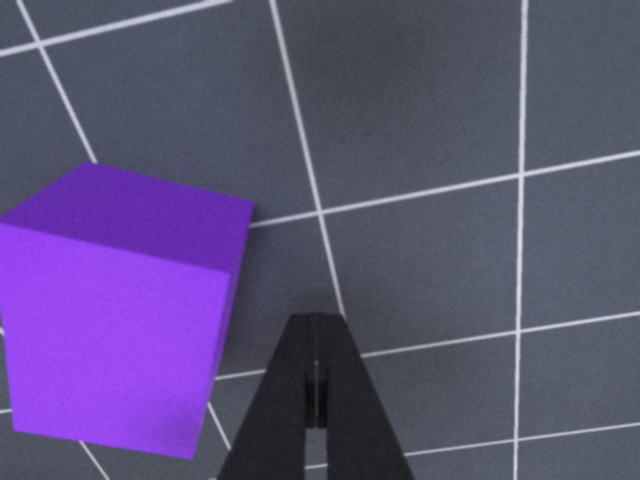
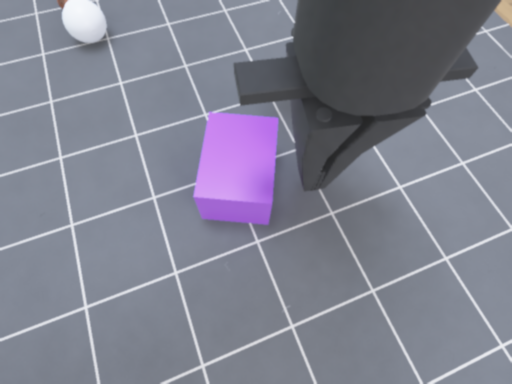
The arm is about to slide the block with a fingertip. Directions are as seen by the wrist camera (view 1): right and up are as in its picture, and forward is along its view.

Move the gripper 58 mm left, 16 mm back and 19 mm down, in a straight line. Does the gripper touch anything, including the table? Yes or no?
Yes
